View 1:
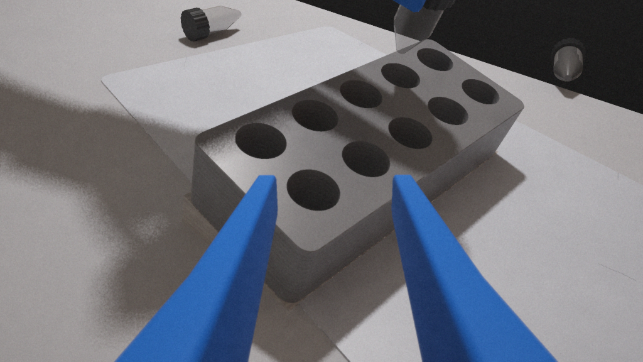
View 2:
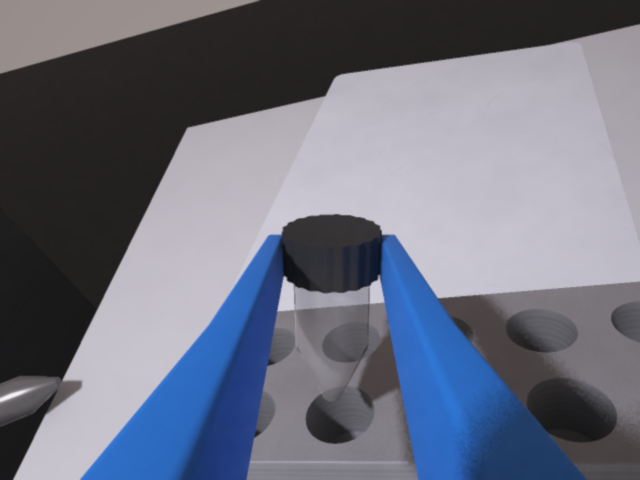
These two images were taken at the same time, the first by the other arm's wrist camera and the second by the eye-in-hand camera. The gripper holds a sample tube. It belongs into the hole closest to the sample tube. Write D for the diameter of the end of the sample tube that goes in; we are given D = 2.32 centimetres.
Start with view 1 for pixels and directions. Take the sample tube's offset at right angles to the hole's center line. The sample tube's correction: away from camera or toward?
Toward the camera.
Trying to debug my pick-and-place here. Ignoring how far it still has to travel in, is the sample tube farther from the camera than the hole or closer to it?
Farther
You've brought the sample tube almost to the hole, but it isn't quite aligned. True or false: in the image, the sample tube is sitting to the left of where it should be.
True
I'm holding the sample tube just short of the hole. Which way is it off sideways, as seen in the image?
Left.
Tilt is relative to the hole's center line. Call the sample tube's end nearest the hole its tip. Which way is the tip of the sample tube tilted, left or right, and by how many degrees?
Left, 3 degrees
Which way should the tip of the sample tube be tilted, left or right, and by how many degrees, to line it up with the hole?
Right, 3 degrees
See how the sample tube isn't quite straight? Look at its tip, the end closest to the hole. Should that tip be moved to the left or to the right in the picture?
Right
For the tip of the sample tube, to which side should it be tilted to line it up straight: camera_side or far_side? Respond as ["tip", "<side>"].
["tip", "camera_side"]
